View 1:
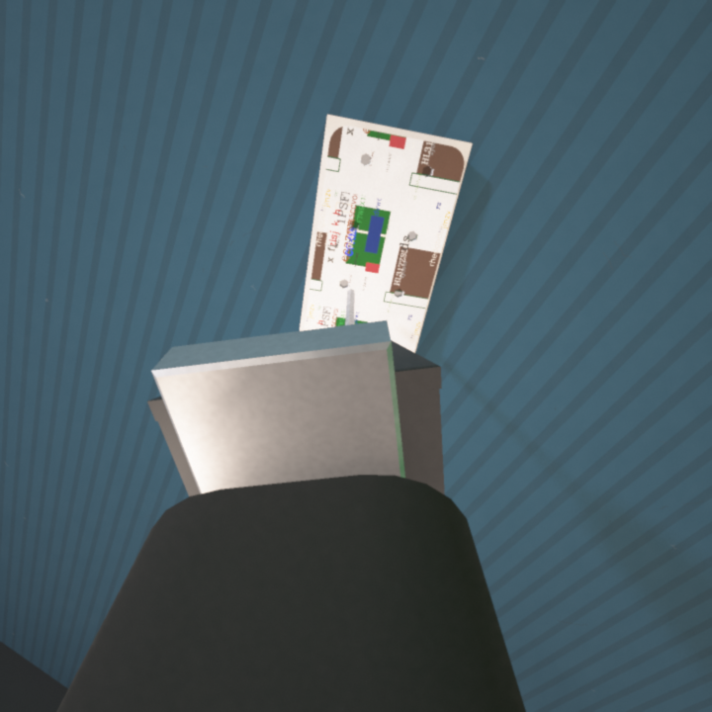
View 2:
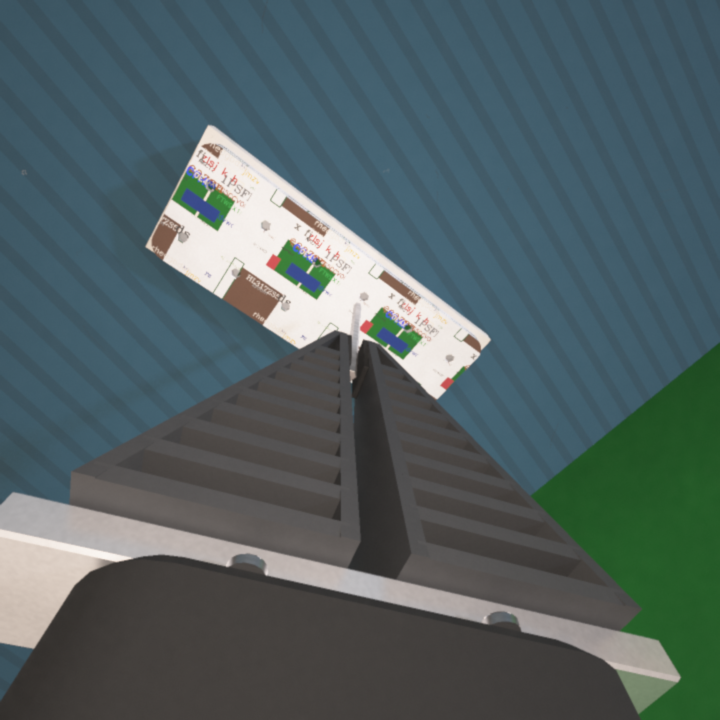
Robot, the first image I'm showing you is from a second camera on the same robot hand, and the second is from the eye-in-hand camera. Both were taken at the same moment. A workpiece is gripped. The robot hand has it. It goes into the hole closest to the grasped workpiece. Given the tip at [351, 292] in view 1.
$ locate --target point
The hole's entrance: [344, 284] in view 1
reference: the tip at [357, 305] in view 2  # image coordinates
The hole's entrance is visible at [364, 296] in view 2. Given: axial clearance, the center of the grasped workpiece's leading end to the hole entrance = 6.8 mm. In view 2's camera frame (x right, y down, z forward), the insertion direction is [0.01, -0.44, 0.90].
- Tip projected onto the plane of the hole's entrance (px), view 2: [357, 301]
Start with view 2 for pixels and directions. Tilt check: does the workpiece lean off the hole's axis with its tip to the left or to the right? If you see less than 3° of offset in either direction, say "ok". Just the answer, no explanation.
ok
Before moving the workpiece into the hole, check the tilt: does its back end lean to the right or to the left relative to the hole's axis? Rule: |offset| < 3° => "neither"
neither
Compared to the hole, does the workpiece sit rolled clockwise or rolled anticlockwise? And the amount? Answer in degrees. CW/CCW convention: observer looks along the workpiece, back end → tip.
Hard to tell from this view: somewhere between 5° clockwise and 24° anticlockwise. I'd look again from closer, or from another side.
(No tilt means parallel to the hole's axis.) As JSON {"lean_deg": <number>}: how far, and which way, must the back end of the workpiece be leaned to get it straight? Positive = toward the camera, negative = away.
{"lean_deg": -2}
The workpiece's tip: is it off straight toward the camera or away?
Away, by 2°.
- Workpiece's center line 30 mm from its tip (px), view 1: [350, 320]
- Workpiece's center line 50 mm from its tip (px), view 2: [353, 350]
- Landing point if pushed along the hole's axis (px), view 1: [351, 287]
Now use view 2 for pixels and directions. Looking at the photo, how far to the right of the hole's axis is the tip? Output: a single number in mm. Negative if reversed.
-3.0
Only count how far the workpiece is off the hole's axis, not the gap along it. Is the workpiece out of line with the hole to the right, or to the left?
left
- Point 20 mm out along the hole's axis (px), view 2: [364, 311]
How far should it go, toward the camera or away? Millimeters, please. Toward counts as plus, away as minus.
+2.0 mm
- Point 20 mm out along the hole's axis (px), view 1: [343, 298]
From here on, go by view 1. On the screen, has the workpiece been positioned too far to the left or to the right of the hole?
It has been positioned too far to the right.
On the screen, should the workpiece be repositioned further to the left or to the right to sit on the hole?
It should be repositioned further to the left.
